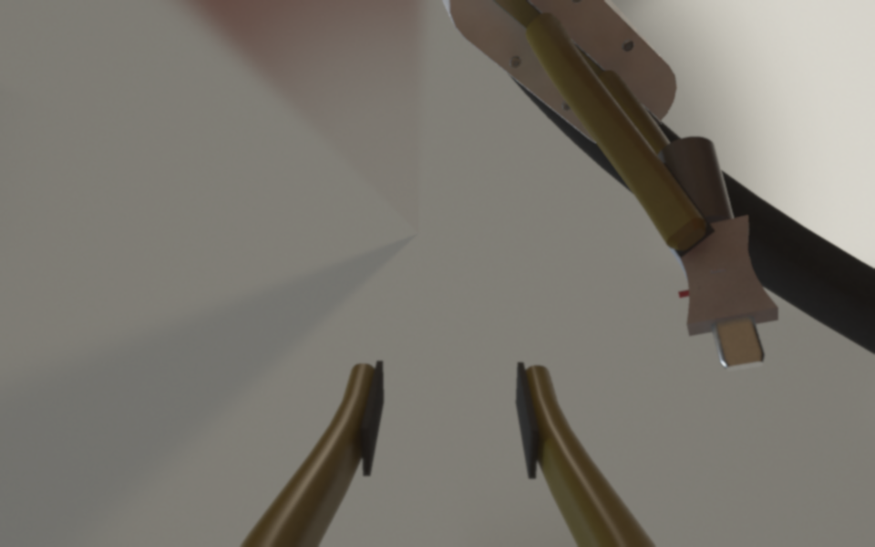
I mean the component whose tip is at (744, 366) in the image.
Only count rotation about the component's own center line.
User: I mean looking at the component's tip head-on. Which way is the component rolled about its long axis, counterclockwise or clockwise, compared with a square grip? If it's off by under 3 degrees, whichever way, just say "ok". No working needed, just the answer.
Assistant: clockwise
